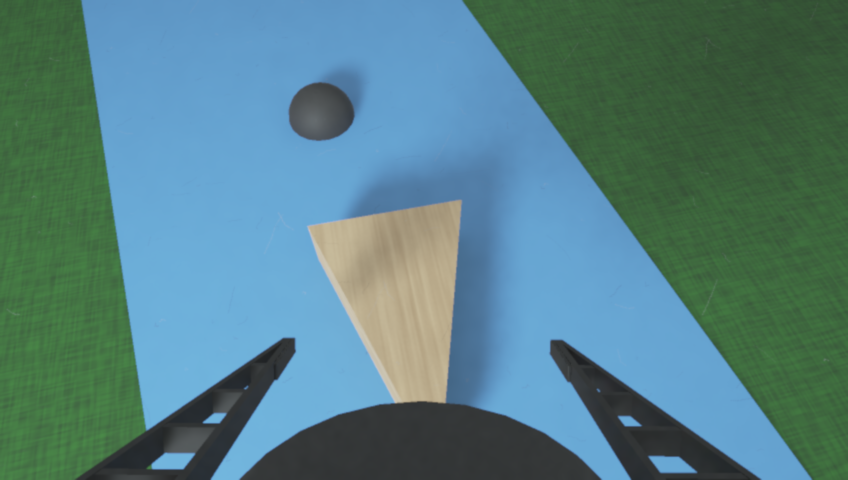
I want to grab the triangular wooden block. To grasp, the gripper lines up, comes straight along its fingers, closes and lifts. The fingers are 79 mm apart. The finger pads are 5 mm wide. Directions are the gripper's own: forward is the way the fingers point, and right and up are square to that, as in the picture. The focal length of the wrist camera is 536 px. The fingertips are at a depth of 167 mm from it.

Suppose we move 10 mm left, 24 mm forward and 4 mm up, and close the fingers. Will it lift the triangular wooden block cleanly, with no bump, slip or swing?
No.
